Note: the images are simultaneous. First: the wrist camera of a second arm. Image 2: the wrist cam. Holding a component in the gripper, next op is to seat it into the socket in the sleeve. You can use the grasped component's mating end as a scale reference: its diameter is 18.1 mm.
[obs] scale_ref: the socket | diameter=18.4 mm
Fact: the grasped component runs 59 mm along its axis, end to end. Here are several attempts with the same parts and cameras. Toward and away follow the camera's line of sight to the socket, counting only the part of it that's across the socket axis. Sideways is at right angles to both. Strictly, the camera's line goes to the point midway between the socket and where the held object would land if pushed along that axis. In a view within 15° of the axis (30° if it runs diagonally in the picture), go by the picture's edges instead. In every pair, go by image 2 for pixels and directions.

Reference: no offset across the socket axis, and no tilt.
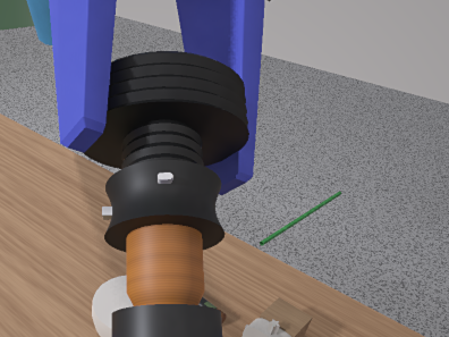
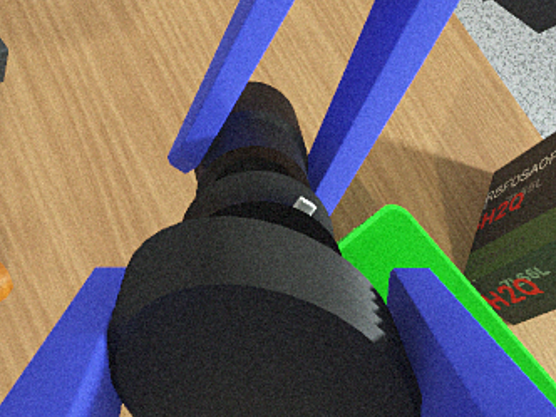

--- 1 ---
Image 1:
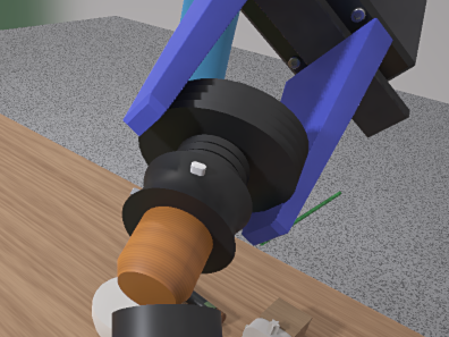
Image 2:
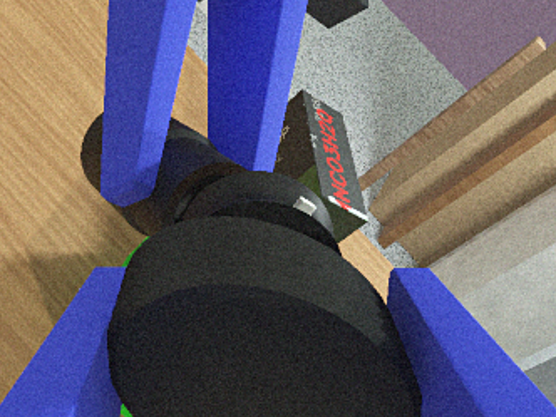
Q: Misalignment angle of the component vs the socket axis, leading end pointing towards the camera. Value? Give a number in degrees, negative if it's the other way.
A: -23

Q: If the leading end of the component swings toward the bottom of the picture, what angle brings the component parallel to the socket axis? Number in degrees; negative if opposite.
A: 20

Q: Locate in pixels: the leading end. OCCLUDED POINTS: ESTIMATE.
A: (253, 202)

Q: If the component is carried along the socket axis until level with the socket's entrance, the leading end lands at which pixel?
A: (244, 196)

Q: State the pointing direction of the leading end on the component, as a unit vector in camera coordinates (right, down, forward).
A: [0.04, -0.37, 0.93]

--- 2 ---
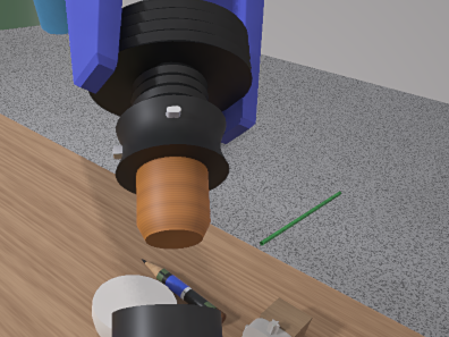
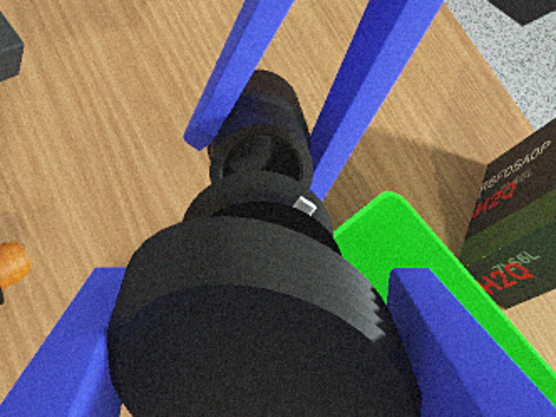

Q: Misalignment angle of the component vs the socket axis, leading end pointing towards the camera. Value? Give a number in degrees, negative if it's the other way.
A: 0

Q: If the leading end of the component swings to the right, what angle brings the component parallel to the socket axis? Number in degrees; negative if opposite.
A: 0

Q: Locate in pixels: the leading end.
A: (253, 202)

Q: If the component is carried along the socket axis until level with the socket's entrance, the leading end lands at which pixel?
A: (251, 170)

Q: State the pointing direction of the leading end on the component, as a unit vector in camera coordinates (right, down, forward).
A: [0.04, -0.37, 0.93]
